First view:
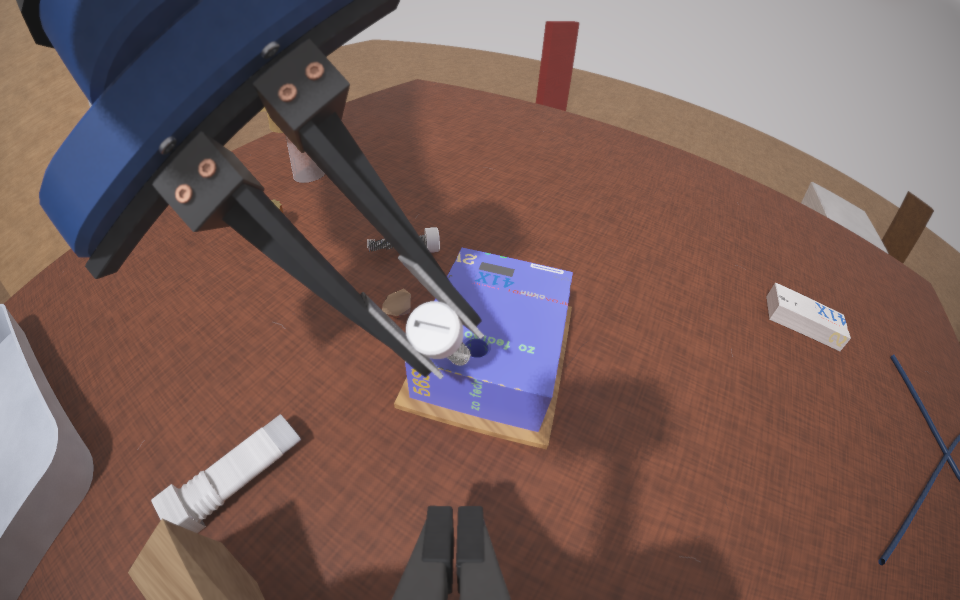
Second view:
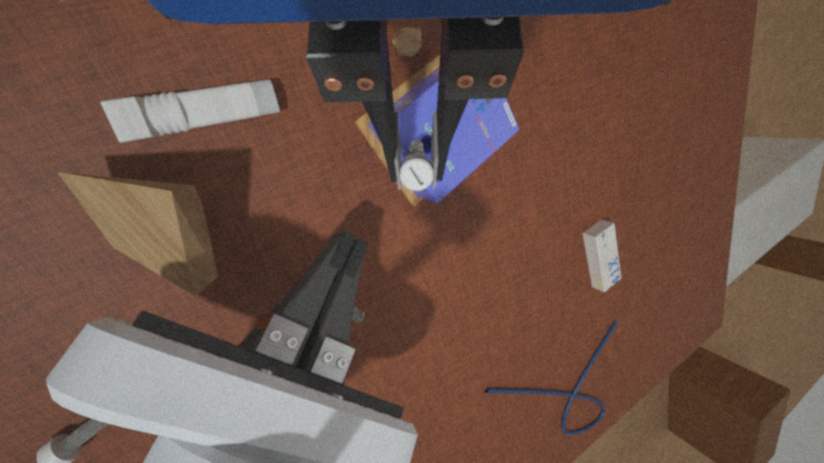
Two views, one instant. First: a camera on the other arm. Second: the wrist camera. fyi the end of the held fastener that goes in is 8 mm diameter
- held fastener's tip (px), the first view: (460, 355)
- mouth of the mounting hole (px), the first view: (476, 346)
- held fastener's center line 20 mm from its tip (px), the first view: (449, 344)
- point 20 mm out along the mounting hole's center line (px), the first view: (479, 310)
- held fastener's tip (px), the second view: (416, 146)
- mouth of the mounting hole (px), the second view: (428, 144)
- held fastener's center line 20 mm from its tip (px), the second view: (416, 158)
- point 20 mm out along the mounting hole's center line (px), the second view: (447, 146)
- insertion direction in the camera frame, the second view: [-0.45, -0.27, 0.85]
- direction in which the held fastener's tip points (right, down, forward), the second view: [0.01, -0.51, 0.86]
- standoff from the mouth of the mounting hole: 2.2 mm
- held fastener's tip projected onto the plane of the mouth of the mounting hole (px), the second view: (414, 146)
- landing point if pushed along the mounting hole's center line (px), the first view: (460, 358)
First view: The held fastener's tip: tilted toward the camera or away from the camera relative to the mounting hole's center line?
away
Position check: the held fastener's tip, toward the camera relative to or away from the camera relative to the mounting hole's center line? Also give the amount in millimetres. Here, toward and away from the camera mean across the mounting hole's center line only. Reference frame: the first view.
toward, 6.7 mm
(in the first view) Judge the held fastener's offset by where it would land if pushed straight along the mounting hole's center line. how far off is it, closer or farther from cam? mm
closer, 6.7 mm
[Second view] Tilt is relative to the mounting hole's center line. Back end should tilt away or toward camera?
away
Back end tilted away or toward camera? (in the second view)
toward
